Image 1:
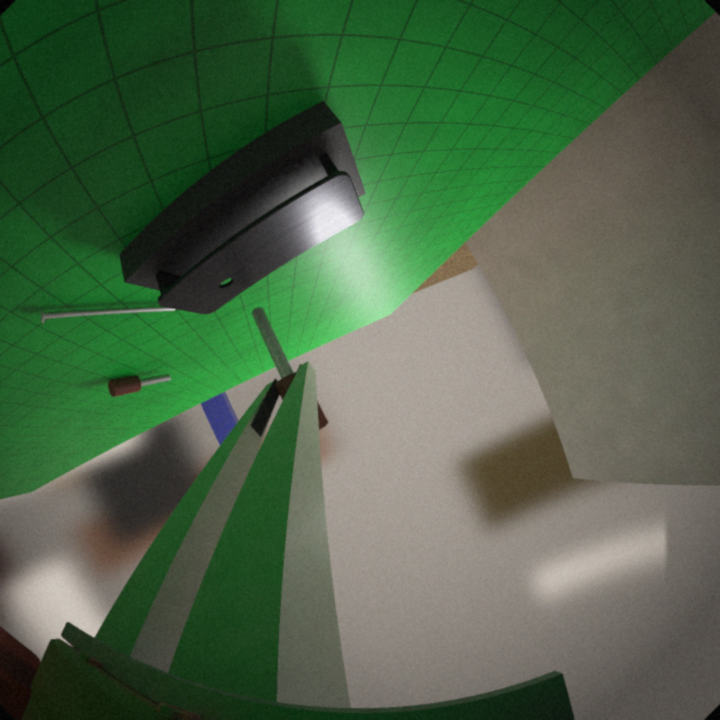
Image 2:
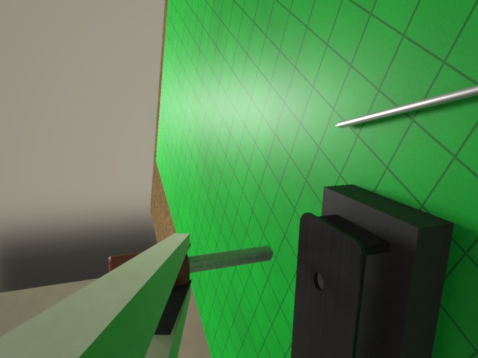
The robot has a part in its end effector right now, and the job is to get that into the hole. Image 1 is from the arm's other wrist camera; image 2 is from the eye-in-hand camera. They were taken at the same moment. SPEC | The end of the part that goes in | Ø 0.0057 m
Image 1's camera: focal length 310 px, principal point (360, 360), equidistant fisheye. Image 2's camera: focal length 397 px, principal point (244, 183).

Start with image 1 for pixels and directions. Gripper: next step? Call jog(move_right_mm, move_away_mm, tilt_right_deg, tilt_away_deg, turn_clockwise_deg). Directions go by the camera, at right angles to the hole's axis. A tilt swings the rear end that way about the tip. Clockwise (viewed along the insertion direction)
jog(-7.2, -21.0, 0, 0, 0)
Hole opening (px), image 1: (226, 283)
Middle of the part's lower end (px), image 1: (256, 309)
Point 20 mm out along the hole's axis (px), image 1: (245, 330)
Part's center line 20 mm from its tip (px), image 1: (275, 350)
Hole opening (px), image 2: (318, 281)
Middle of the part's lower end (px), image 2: (270, 252)
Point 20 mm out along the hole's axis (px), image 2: (263, 292)
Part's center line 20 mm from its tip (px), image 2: (219, 260)
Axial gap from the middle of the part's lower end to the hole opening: 6.7 mm
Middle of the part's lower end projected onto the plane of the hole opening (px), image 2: (286, 250)
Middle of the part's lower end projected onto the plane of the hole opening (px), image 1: (250, 295)

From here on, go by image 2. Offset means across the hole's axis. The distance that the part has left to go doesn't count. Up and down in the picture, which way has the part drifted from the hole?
Up

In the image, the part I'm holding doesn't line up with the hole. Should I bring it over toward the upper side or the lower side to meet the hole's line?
lower
